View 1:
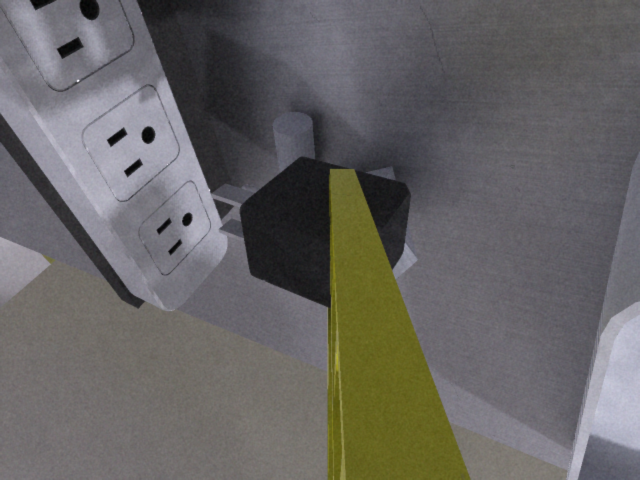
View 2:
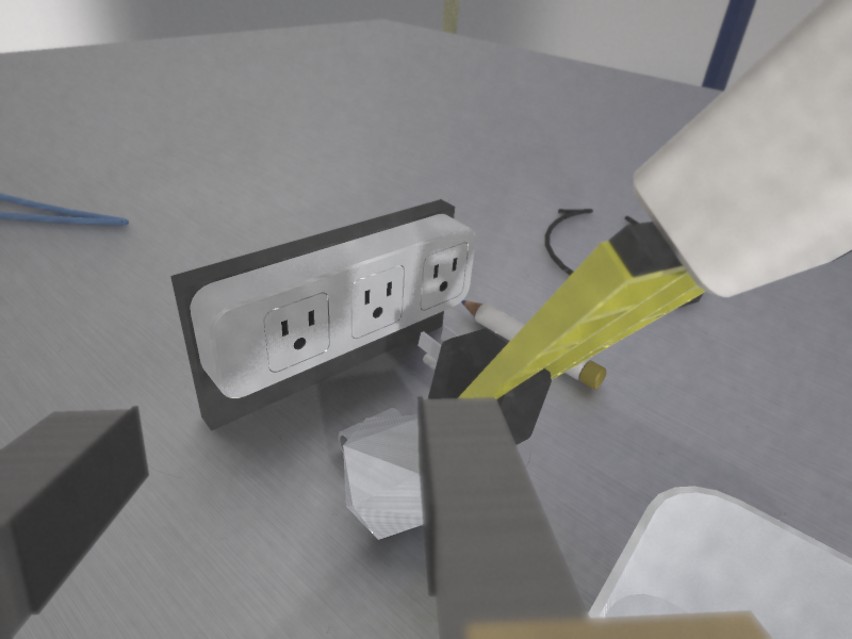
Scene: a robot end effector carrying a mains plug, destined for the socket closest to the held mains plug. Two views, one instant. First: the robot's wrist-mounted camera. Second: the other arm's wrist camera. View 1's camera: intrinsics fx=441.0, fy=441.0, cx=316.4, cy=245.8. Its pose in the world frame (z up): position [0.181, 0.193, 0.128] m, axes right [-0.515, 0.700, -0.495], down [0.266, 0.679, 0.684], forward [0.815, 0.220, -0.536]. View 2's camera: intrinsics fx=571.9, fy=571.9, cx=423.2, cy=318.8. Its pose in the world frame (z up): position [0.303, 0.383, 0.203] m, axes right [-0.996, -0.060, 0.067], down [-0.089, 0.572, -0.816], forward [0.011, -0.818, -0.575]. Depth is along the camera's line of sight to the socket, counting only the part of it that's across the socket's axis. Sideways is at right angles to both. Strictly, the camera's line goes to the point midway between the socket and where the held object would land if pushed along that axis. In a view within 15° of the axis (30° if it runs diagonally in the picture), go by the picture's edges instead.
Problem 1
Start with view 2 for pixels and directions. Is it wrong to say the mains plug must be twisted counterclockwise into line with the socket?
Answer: No
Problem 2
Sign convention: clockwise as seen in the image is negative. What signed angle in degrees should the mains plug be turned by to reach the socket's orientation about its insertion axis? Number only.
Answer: 10
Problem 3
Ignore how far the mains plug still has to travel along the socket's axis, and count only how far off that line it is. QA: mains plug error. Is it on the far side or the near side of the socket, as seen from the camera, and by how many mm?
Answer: Near side, 7.6 mm
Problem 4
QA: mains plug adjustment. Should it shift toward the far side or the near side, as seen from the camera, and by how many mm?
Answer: Far side, 7.6 mm
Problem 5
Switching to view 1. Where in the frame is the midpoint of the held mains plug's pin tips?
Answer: [232, 199]
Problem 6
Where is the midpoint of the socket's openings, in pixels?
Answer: [136, 144]
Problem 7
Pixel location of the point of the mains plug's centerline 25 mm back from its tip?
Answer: [300, 222]
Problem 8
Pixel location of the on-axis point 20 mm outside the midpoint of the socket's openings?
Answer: [179, 157]
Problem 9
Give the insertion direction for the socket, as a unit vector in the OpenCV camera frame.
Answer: [-0.86, -0.31, 0.40]
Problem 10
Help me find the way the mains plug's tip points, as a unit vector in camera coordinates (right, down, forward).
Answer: [-0.86, -0.30, 0.40]
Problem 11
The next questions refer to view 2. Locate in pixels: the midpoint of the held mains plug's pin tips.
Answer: [429, 345]
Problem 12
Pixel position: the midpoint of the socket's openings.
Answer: [378, 302]
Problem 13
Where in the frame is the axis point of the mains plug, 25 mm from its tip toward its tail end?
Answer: [471, 377]
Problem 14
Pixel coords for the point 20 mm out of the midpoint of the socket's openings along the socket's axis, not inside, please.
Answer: [404, 322]
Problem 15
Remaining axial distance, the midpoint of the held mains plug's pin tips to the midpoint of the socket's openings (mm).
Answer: 43.7 mm
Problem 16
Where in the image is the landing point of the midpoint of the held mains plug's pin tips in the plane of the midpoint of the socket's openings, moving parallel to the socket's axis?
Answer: [367, 297]
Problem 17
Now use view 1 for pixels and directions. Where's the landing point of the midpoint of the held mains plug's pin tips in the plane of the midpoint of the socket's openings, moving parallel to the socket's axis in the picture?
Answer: [133, 166]
